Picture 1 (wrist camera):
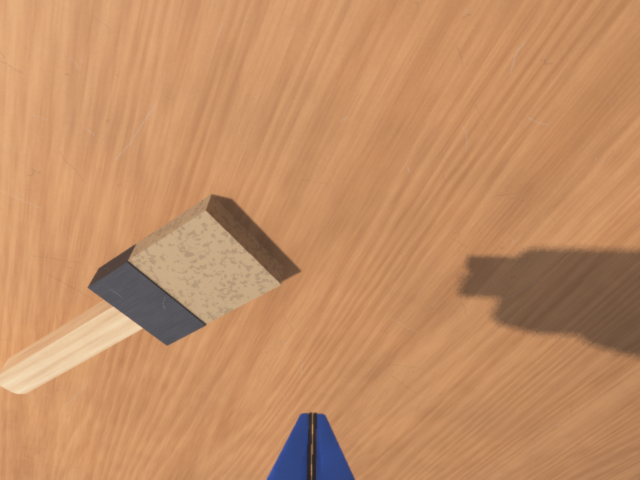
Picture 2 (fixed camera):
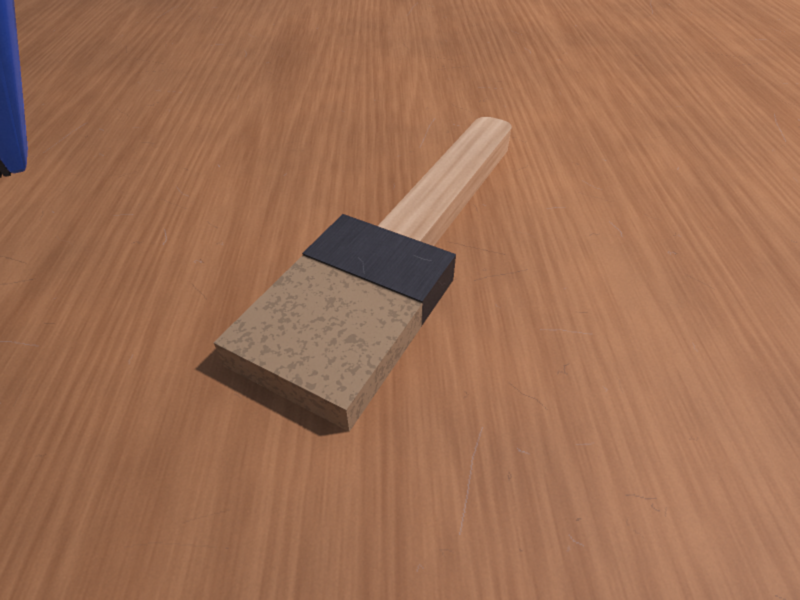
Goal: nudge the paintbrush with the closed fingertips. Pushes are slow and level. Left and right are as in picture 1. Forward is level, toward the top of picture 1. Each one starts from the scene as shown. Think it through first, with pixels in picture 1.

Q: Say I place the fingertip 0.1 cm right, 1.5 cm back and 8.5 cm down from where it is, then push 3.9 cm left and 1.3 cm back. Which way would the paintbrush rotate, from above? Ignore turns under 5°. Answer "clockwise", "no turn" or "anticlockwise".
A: Center of mass: [137, 305]
Path: [320, 259] to [233, 281]
The line of the push goes through the center of mass.
That leaves almost no lever to turn it.
Answer: no turn

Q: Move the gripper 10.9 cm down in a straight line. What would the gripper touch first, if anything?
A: Path of the gripper's tip: [312, 418] to [318, 200]
Height above the table: 9.1 cm to -1.8 cm
After 9.1 cm, a finger hits the table at [318, 218].
Answer: The table

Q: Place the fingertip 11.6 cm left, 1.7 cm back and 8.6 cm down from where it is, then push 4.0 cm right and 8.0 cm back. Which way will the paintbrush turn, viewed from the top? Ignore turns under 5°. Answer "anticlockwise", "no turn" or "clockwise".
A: Center of mass: [137, 305]
Path: [55, 260] to [178, 371]
Looking along the push, its line passes 1.6 cm right of the center of mass.
Pushing on the right turns it counterclockwise.
Answer: anticlockwise
